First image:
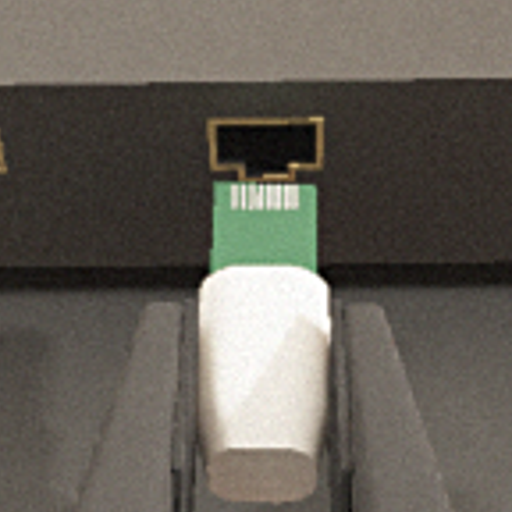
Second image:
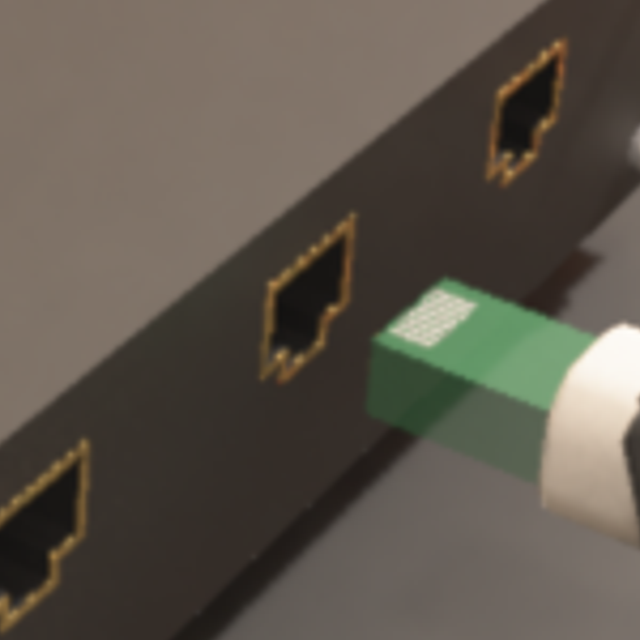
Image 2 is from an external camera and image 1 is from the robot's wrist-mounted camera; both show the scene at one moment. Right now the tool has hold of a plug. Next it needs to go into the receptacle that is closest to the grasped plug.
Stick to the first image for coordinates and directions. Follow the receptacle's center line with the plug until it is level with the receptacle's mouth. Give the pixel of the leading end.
[265, 148]
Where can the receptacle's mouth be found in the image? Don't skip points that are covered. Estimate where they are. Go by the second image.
[308, 296]
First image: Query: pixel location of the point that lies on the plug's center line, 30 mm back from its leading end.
[262, 411]
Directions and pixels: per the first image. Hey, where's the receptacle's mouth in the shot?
[265, 144]
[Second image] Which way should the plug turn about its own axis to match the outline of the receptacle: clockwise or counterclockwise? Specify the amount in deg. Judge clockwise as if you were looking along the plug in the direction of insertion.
counterclockwise, 1 deg
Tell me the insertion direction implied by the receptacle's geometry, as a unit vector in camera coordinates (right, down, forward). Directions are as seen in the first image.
[0.01, -0.78, 0.62]
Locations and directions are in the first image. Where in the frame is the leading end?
[265, 201]
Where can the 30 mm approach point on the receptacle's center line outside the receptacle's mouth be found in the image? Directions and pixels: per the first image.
[264, 343]
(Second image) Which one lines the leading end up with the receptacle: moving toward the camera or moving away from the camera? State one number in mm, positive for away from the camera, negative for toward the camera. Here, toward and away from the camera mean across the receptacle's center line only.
0
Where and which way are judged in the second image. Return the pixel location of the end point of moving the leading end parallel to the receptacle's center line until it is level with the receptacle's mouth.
[306, 305]
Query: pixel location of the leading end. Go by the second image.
[403, 344]
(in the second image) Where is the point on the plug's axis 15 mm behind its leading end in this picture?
[581, 415]
